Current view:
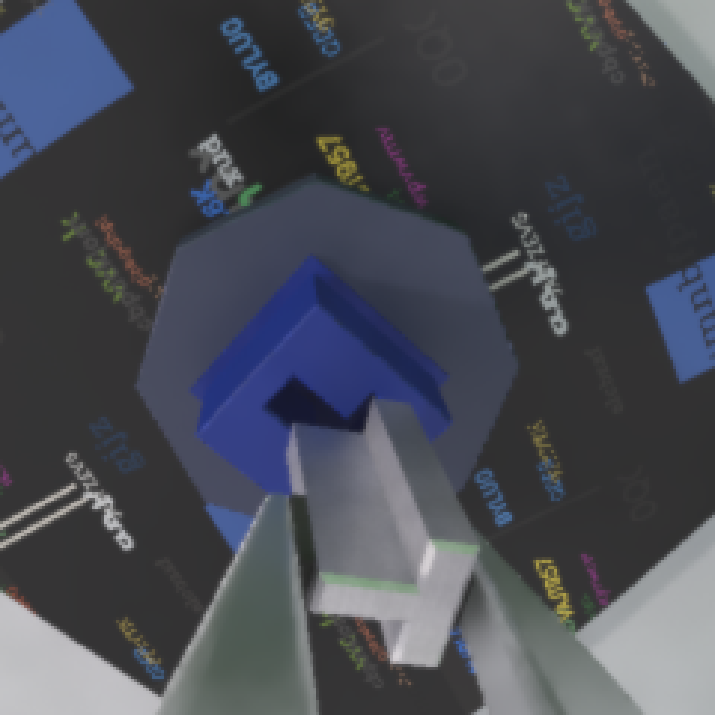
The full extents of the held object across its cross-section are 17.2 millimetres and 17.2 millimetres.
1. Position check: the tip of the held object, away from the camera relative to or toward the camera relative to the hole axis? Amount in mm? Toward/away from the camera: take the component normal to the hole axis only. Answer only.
Away, 1.2 mm
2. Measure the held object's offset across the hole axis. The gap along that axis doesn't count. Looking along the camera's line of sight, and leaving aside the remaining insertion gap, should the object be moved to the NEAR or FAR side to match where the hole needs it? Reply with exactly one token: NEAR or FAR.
NEAR
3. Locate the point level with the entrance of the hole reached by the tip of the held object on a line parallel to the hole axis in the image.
(342, 433)
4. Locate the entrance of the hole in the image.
(324, 429)
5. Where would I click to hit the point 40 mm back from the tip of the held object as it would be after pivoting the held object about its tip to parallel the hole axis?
(364, 590)
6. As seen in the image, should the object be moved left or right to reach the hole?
Left
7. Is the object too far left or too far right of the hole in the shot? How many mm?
Right, 2.7 mm
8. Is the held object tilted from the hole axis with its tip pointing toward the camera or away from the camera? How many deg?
0°
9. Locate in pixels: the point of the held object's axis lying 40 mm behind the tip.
(384, 587)
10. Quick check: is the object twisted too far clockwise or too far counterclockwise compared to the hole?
counterclockwise
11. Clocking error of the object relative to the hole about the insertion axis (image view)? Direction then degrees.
CCW 31 deg
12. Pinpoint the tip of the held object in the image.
(343, 444)
